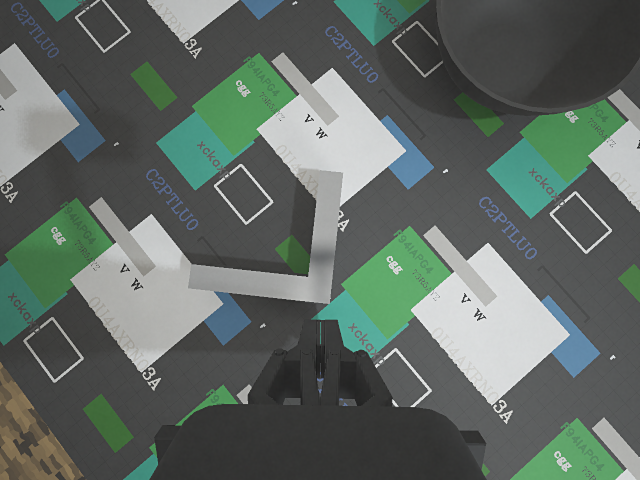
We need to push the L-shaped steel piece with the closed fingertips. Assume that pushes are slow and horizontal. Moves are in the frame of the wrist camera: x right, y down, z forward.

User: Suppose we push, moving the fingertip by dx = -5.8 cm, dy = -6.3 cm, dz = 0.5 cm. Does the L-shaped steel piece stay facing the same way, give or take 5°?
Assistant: No
